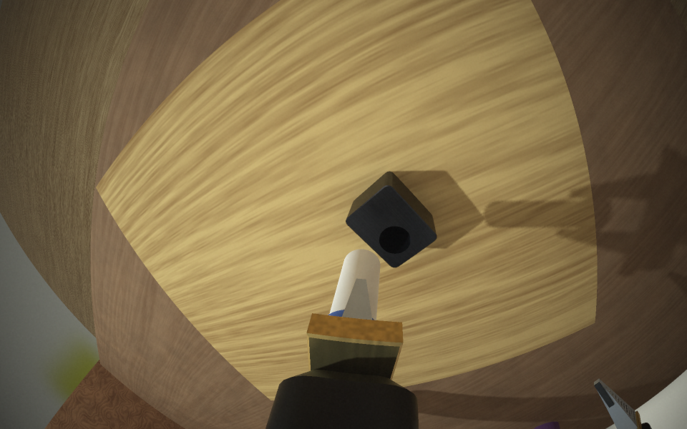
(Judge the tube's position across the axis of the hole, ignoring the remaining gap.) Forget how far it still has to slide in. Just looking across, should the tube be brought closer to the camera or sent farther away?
farther away
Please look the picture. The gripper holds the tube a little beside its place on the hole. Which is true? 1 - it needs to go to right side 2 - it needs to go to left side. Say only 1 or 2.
1
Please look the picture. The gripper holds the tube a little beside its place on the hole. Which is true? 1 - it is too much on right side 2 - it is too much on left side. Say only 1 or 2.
2
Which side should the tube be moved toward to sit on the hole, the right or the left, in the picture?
right
